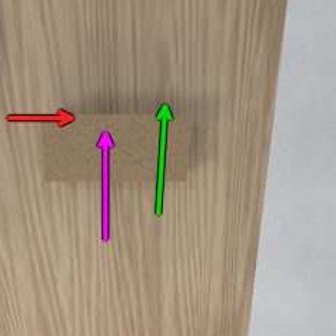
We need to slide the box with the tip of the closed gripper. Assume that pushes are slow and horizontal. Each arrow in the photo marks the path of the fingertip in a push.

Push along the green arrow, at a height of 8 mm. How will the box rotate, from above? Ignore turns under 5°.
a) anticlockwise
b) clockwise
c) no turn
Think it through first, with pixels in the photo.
The push goes from (158, 213) to (165, 106).
In the photo, it goes mostly up.
The center of mass is at (115, 148).
The push's line passes right of the center of mass.
Pushing up, right of the center of mass, turns it counterclockwise.
Answer: a
